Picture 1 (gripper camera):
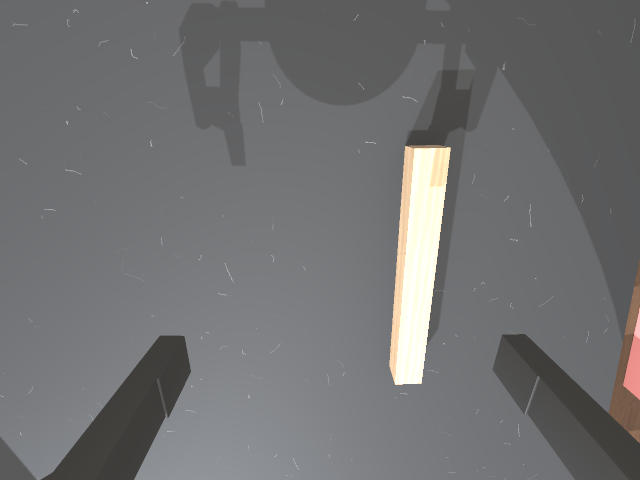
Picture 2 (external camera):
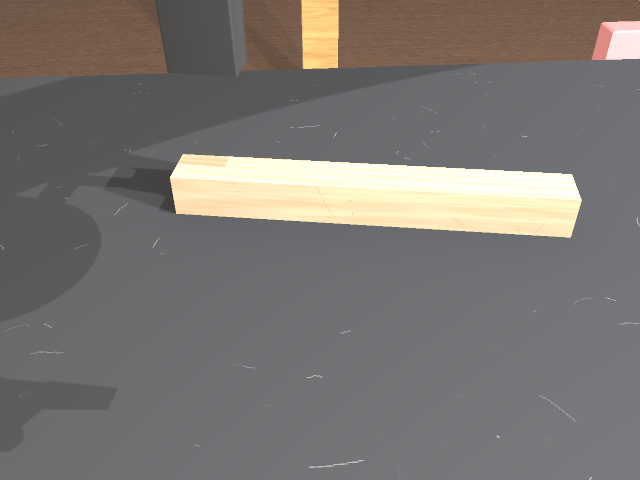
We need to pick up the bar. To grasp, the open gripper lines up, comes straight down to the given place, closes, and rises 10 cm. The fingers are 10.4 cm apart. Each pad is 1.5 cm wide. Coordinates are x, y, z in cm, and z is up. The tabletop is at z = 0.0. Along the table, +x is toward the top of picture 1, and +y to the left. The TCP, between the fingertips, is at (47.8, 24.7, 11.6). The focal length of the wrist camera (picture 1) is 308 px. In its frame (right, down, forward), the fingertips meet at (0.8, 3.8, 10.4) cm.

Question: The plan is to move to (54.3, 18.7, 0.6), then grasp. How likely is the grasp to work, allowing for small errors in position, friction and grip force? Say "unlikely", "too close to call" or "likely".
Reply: too close to call

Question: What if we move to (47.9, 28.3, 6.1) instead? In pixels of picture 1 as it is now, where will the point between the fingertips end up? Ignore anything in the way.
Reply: (262, 273)

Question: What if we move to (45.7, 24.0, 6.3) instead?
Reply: (347, 313)

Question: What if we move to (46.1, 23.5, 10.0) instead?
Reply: (369, 357)

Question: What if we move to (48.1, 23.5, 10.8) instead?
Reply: (375, 331)
